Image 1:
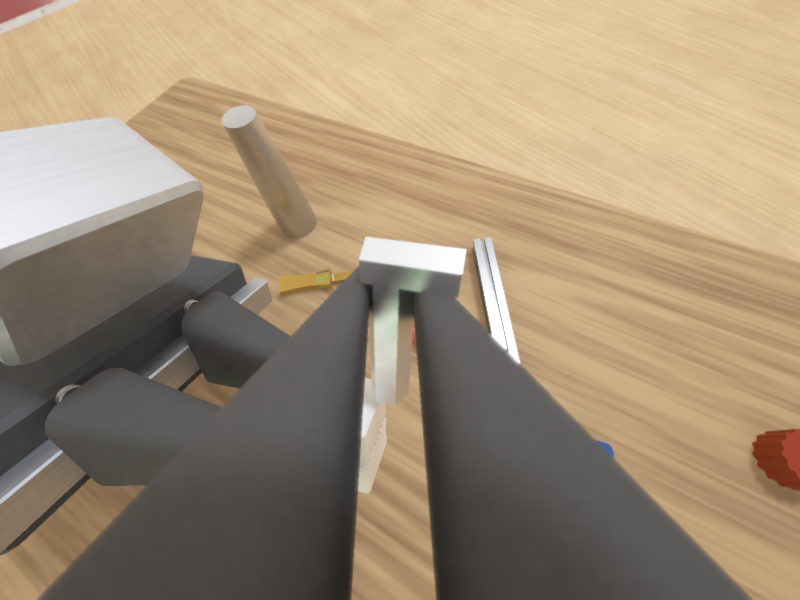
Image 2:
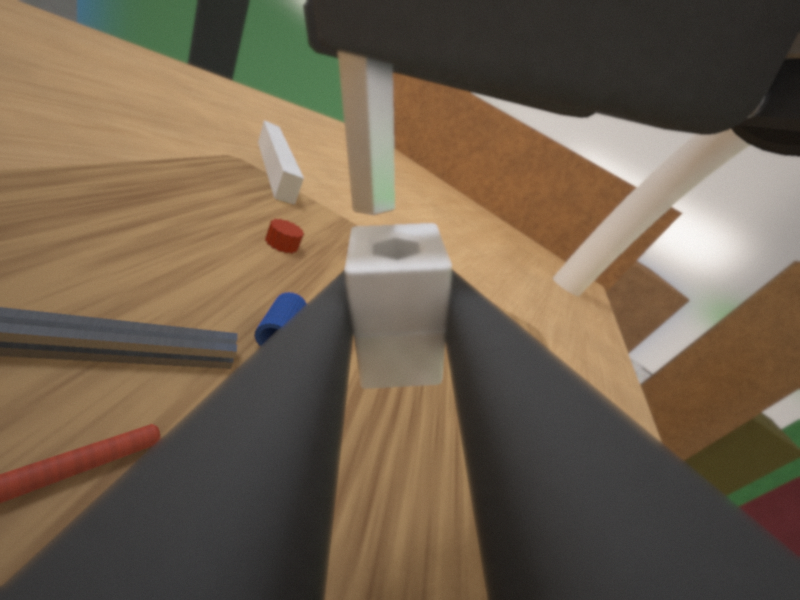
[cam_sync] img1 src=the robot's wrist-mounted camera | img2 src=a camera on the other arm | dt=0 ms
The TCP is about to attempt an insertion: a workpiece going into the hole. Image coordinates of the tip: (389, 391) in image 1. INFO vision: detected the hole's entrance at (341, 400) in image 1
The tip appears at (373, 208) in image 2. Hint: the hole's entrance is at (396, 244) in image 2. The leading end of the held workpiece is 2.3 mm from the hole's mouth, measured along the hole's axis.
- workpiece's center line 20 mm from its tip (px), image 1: (390, 321)
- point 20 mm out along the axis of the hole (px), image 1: (331, 331)
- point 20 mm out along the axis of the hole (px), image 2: (392, 91)
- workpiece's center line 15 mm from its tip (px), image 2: (368, 110)
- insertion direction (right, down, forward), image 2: [0.02, 0.82, 0.58]
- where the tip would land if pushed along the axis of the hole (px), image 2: (374, 220)
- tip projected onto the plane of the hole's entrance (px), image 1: (389, 398)
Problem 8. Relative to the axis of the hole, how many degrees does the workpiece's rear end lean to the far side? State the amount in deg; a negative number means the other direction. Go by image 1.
-1
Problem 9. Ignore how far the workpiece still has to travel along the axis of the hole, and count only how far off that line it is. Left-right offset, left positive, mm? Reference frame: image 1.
-11 mm
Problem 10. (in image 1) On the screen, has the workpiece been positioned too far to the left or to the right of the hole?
It has been positioned too far to the right.
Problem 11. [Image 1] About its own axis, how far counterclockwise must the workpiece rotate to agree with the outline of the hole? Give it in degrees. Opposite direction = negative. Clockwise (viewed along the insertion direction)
-2
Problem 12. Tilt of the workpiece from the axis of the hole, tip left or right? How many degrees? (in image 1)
1° left
